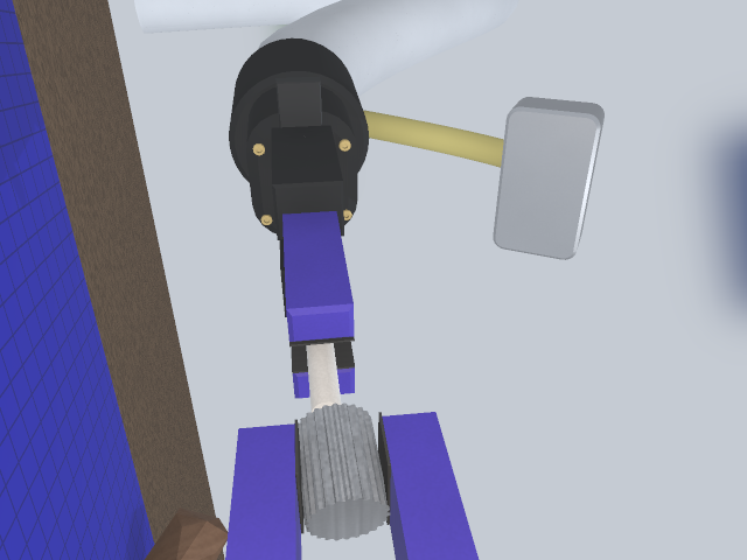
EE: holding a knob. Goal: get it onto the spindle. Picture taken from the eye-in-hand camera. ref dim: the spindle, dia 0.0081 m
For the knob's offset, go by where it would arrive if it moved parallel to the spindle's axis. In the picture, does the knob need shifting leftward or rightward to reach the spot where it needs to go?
It needs shifting leftward.
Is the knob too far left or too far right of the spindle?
right
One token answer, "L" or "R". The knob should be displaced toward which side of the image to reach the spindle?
L
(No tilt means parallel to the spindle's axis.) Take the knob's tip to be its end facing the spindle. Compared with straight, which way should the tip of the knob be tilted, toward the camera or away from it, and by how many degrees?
Away from the camera, 7°
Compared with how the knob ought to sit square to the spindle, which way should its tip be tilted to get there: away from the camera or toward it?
Away from the camera
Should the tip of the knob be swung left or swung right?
It should be swung right.
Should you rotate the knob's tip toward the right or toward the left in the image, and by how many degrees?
Toward the right, 2°
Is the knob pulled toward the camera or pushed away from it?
pulled
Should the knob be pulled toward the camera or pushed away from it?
pushed
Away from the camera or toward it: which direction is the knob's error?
Toward the camera.
